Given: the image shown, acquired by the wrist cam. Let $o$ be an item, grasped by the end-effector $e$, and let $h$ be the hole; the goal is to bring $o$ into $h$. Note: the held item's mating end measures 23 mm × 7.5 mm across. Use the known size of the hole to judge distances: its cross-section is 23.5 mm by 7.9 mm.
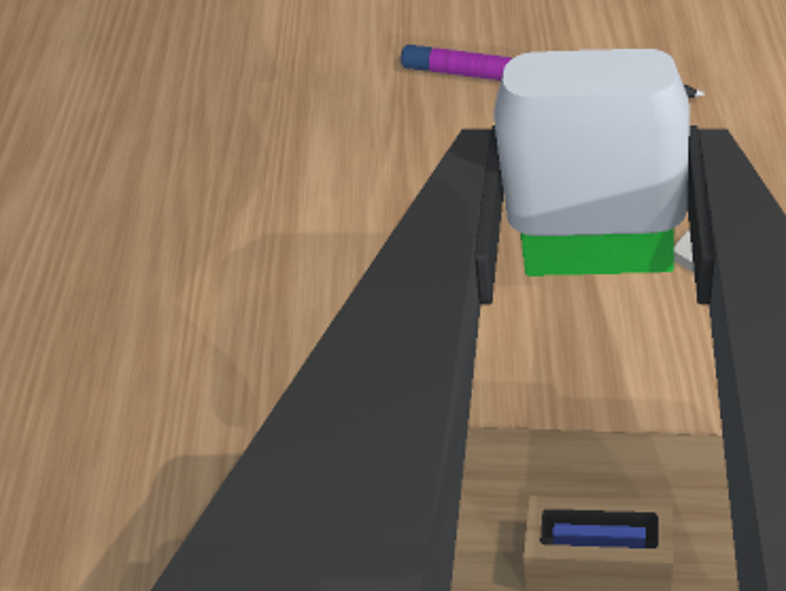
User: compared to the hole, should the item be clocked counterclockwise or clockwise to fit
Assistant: clockwise

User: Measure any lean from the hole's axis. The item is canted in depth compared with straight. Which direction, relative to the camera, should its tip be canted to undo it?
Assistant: Toward the camera

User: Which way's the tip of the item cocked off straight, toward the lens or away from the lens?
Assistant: Away

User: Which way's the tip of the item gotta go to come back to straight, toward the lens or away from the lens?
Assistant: Toward

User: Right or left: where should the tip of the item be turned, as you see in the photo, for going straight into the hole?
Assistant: left
